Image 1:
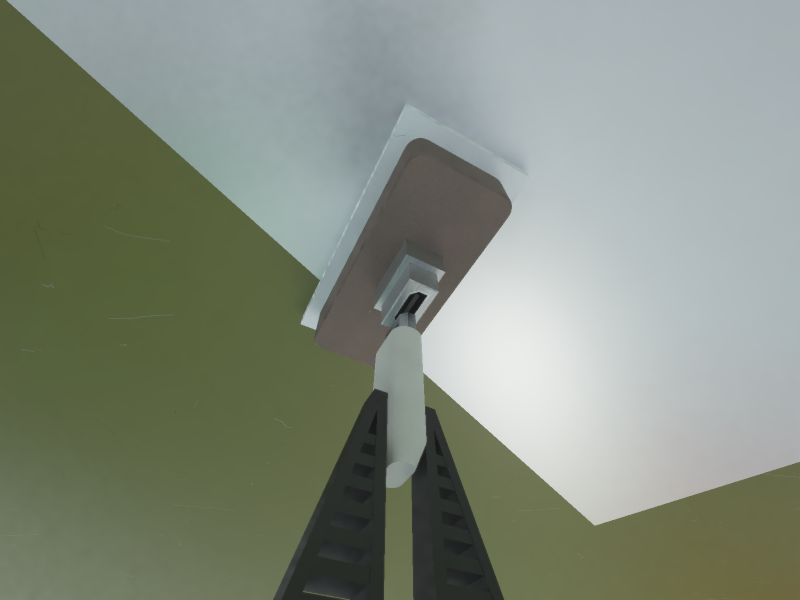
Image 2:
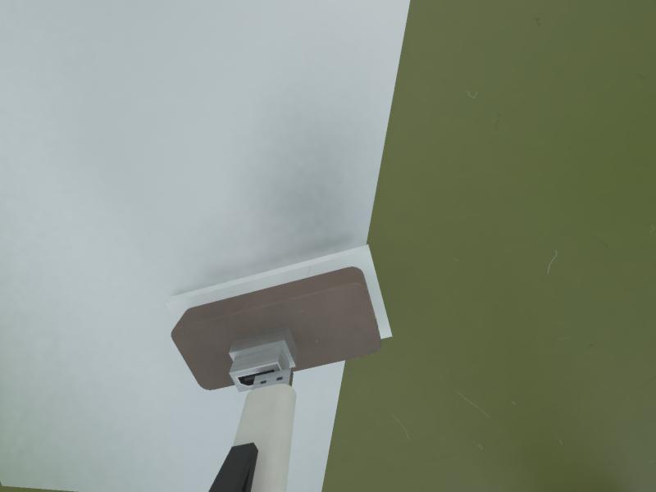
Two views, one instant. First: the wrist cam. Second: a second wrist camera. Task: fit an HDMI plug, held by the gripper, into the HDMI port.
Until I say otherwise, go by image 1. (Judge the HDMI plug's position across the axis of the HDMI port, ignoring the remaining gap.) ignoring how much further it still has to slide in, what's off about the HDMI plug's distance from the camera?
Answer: it's too far

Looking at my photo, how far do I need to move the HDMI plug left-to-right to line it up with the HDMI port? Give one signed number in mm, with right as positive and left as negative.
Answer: +3 mm
